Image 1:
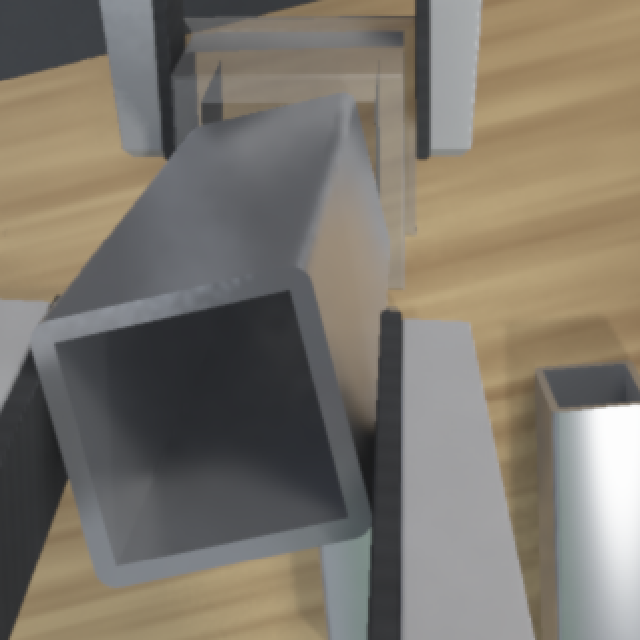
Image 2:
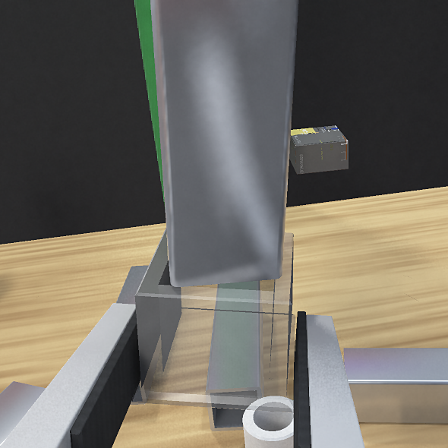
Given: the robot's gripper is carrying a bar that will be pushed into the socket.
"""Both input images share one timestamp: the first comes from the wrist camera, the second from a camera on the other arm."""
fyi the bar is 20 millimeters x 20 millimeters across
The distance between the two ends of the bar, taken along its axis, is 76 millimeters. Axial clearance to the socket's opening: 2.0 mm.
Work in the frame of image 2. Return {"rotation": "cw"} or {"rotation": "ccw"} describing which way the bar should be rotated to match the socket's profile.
{"rotation": "cw"}
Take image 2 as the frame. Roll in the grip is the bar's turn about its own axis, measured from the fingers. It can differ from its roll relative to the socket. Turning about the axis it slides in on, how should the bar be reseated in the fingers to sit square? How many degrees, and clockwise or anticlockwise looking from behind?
16 degrees clockwise
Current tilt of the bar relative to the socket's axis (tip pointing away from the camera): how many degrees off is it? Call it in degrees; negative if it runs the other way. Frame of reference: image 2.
7
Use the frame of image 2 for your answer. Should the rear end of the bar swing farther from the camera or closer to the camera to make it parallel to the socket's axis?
Farther
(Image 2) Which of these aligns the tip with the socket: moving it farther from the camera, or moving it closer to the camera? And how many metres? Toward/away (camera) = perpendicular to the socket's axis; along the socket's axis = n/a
0.000 m
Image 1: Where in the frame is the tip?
(289,191)
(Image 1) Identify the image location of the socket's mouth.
(289,185)
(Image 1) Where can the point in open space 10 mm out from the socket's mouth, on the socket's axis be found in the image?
(283,215)
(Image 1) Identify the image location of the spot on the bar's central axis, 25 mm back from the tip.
(270,245)
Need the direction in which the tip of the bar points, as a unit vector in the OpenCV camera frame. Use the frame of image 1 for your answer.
[0.04, -0.17, 0.98]
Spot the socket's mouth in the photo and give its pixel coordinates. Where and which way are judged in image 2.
(222,259)
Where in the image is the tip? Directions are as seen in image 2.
(221,250)
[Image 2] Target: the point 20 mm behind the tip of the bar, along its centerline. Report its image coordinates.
(220,155)
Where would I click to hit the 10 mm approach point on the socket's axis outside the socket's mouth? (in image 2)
(222,212)
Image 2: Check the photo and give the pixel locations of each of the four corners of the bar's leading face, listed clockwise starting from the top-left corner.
(166,225), (264,218), (283,278), (170,287)
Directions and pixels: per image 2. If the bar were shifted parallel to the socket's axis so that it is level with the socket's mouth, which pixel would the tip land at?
(221,259)
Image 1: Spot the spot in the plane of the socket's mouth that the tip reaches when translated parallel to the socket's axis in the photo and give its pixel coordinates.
(291,185)
